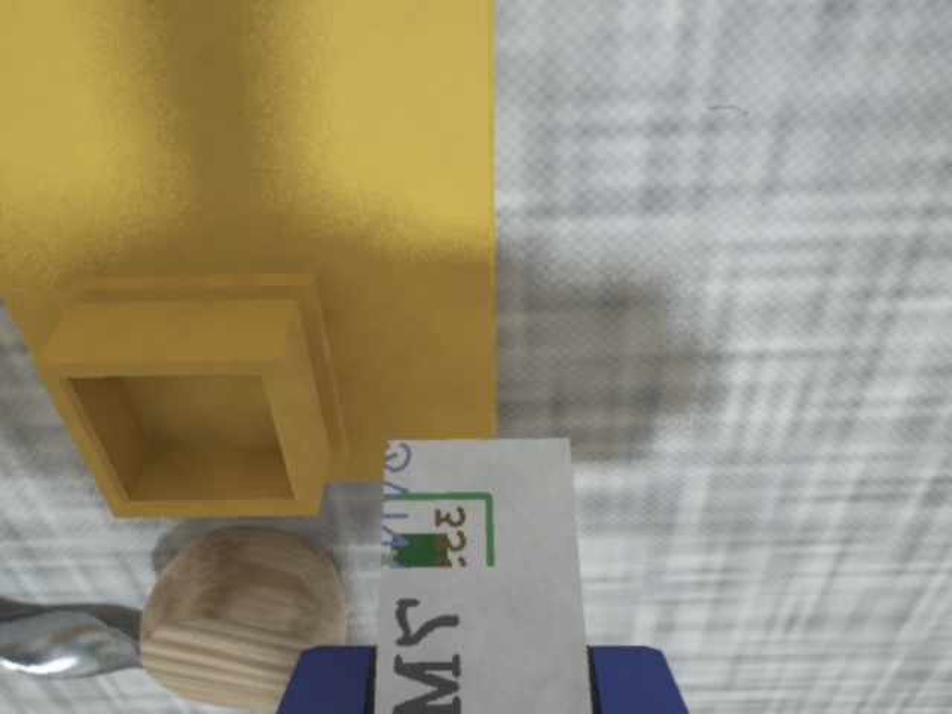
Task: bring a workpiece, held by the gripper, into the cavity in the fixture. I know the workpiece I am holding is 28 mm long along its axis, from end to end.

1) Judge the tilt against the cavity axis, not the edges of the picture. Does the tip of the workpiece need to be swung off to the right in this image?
Yes.
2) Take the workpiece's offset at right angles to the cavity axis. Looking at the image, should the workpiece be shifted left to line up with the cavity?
Yes
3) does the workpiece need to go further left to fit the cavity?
yes
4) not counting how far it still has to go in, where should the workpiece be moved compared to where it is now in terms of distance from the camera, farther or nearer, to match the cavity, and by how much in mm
farther, 15.7 mm
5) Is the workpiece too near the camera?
Yes
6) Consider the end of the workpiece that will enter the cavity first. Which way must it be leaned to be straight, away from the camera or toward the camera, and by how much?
Away from the camera, 20°
